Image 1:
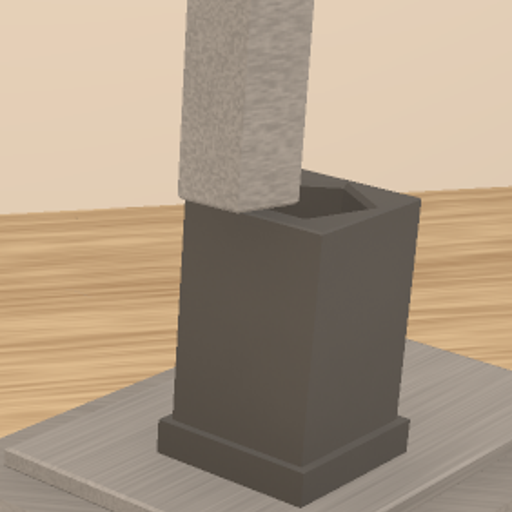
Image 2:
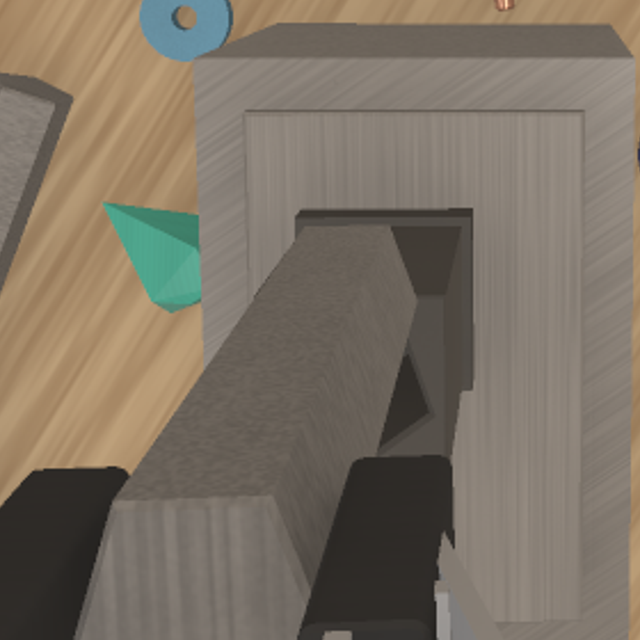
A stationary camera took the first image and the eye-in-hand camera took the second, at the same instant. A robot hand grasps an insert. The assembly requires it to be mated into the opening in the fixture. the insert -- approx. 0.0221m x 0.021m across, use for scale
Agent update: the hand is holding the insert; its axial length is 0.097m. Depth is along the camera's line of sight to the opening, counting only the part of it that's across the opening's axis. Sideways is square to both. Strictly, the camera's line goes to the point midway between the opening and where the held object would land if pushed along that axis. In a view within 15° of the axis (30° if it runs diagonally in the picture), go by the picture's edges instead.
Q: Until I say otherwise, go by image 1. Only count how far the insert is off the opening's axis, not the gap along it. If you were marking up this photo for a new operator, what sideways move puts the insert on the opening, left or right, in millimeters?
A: Right, 12 mm
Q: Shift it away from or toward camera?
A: Away
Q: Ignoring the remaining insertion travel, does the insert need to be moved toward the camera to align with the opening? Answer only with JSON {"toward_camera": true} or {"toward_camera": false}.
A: {"toward_camera": false}
